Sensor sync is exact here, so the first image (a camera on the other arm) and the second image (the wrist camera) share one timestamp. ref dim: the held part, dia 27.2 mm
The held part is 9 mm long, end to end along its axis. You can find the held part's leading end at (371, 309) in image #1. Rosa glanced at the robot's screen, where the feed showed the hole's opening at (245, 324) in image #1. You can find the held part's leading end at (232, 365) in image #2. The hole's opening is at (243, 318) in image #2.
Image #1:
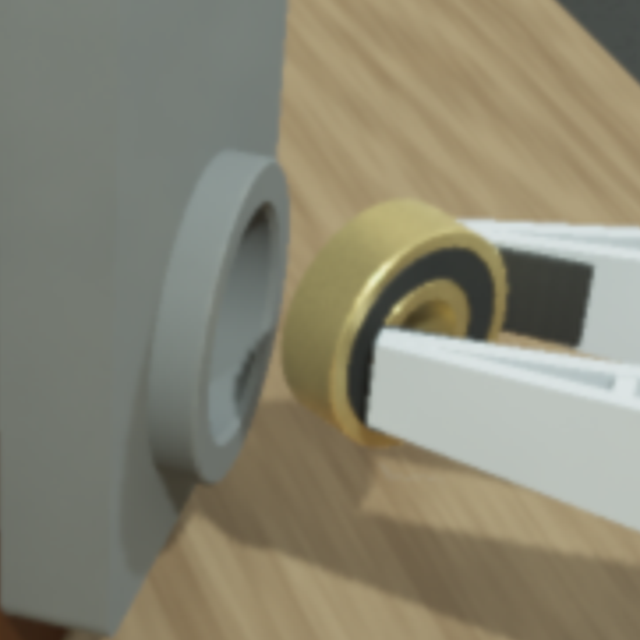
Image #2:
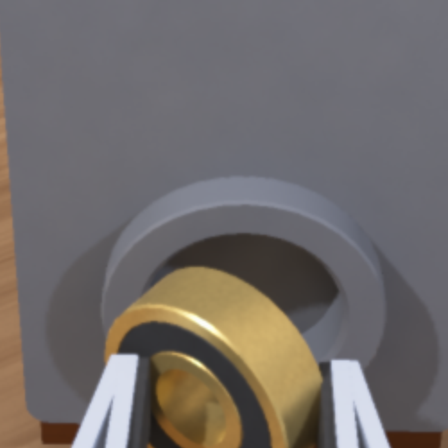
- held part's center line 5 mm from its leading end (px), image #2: (208, 389)
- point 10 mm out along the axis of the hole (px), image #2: (242, 372)
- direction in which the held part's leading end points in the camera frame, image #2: [0.56, -0.32, 0.76]
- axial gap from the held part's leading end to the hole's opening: 15.1 mm
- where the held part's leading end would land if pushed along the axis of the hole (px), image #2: (234, 282)
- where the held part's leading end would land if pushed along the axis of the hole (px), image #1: (245, 284)

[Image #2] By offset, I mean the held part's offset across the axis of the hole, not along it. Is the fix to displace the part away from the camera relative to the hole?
Yes

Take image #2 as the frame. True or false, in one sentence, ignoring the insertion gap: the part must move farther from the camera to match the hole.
True, it must move farther from the camera.

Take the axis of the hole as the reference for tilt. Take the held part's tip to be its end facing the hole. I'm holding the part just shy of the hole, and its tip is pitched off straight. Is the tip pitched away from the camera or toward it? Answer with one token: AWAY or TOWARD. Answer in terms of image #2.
AWAY

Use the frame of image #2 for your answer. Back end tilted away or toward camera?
toward

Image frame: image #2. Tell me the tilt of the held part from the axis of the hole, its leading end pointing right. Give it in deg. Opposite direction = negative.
34

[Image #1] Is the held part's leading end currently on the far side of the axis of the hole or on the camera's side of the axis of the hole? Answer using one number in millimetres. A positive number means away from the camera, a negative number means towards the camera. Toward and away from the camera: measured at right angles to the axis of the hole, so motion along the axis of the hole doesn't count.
-4.5

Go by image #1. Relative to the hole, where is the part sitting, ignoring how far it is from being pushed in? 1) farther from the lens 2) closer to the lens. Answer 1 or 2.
2

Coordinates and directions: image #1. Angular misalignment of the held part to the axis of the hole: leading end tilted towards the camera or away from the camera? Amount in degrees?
away, 30°

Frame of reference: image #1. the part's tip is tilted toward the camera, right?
no
